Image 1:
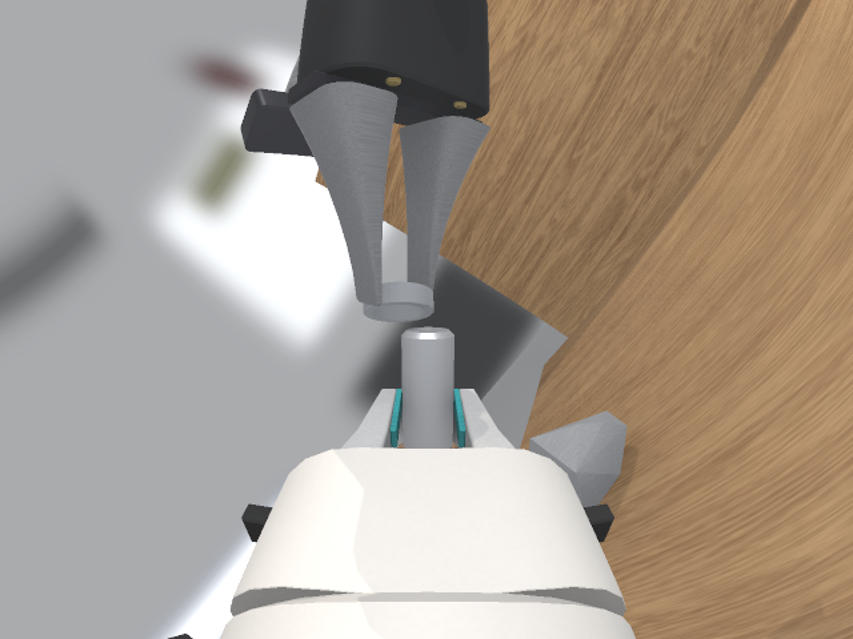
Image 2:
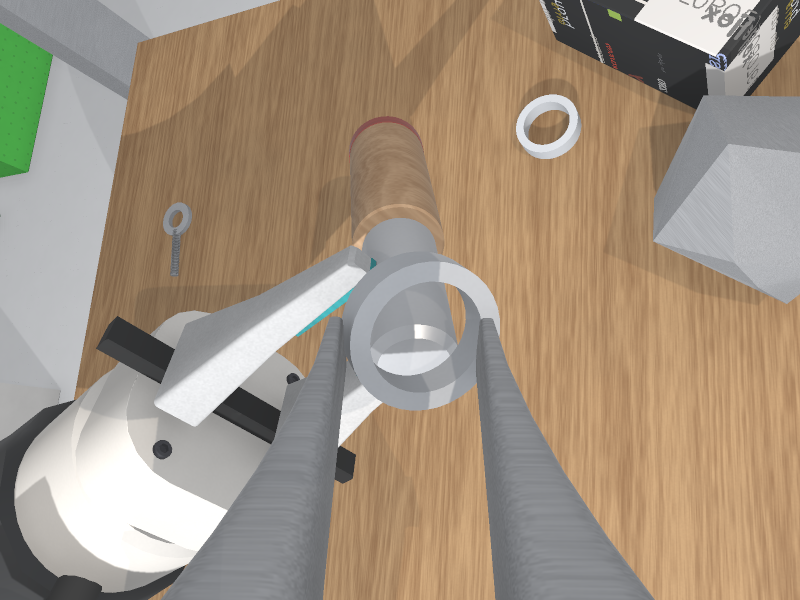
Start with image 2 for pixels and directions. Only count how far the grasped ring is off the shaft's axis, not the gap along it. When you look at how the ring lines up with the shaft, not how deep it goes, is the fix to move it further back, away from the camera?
Yes
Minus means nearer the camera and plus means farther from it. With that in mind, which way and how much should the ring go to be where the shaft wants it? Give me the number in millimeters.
+16 mm
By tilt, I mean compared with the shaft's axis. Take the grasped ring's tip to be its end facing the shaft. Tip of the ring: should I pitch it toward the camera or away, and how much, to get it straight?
Toward, 16°
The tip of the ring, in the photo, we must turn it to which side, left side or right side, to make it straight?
right
